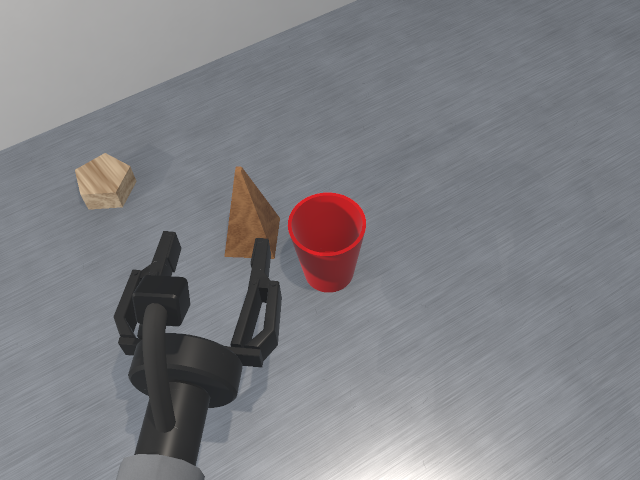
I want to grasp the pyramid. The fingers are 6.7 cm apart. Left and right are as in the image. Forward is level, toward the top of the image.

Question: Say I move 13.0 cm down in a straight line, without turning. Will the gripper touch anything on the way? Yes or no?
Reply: Yes
